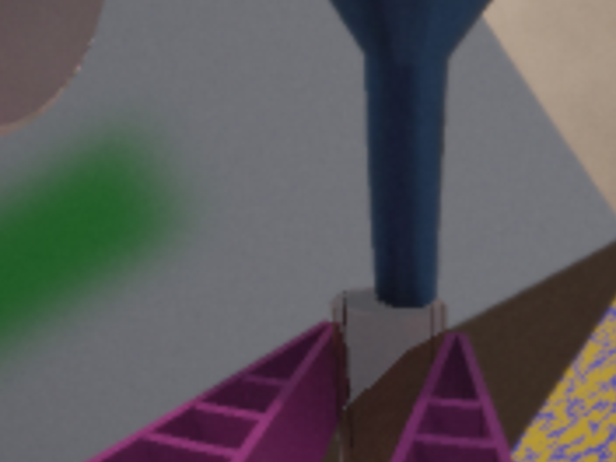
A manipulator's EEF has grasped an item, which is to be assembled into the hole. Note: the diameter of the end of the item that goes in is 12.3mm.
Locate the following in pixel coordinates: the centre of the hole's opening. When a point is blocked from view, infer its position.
(388, 300)
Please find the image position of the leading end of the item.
(406, 293)
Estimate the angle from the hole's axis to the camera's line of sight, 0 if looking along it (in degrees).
74 deg
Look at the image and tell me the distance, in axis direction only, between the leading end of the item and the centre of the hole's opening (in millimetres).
1.1 mm
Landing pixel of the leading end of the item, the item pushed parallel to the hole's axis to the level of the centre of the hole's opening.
(406, 300)
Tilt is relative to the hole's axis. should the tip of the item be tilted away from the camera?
no
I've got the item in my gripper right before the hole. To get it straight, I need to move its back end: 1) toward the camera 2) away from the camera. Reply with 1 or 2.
2
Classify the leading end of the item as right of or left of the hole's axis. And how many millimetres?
Right, 2.9 mm
